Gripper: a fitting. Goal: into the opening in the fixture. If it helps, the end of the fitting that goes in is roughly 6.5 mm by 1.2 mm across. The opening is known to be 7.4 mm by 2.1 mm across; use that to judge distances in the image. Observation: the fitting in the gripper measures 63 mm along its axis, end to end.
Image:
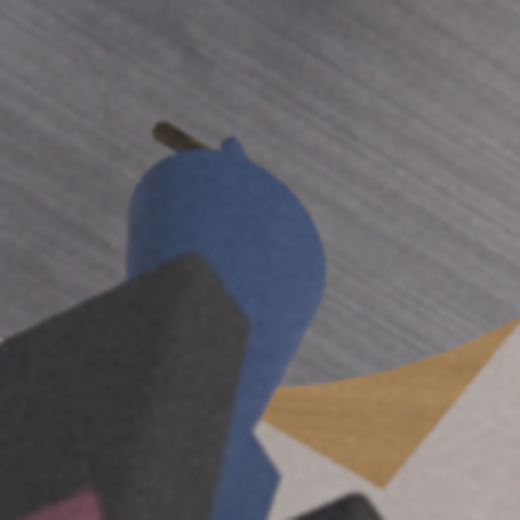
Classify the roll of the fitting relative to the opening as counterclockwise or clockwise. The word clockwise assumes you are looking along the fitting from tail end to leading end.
clockwise

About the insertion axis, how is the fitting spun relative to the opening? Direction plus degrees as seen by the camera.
CW 29°

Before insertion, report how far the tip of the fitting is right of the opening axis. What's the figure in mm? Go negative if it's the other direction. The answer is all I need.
4.9

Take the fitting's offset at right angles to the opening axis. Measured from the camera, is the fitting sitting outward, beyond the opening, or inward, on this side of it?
Inward

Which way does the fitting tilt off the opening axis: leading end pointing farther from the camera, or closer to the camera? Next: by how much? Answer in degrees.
0 degrees
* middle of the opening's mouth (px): (191, 148)
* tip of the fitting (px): (247, 168)
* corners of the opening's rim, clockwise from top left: (160, 117), (234, 161), (221, 179), (148, 135)
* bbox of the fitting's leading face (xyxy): [221, 133, 273, 202]
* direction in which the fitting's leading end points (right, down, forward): [0.03, -0.37, 0.93]
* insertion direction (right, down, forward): [0.03, -0.37, 0.93]

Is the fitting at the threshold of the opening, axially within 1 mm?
no
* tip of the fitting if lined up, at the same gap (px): (174, 203)
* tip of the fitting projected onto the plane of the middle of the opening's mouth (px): (260, 115)
